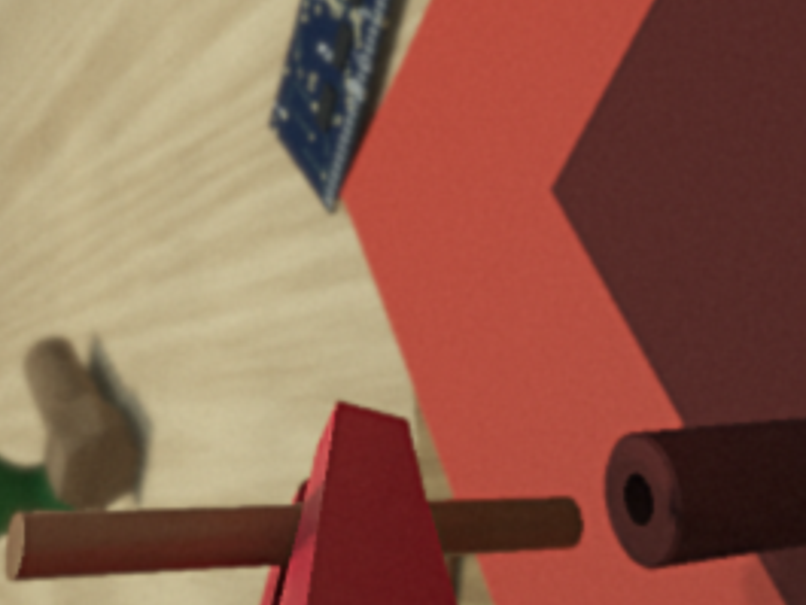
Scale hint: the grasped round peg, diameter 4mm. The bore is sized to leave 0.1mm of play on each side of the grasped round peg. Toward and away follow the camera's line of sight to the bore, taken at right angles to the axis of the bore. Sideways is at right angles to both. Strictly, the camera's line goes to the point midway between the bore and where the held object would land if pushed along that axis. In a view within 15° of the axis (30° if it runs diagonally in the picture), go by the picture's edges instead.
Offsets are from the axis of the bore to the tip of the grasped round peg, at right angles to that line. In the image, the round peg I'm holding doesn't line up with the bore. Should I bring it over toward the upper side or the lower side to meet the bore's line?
upper
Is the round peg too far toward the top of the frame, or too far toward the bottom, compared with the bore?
Too far toward the bottom
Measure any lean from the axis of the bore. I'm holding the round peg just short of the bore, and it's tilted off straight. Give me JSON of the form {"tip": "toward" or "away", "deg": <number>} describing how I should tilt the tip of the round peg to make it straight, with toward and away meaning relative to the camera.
{"tip": "toward", "deg": 5}
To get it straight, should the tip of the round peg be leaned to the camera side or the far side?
Lean it 5° to the camera side.
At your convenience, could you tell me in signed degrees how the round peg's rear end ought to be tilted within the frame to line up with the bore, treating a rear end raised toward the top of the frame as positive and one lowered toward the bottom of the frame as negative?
-3°
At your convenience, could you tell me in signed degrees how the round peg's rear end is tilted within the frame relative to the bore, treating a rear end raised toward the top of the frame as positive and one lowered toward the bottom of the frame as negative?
+3°
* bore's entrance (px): (638,499)
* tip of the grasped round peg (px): (568,522)
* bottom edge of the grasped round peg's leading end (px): (570,549)
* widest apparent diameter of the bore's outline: 54 px
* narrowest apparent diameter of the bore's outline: 29 px
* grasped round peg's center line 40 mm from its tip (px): (109,542)
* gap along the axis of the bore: 8.4 mm
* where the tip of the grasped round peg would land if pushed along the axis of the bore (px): (645,512)
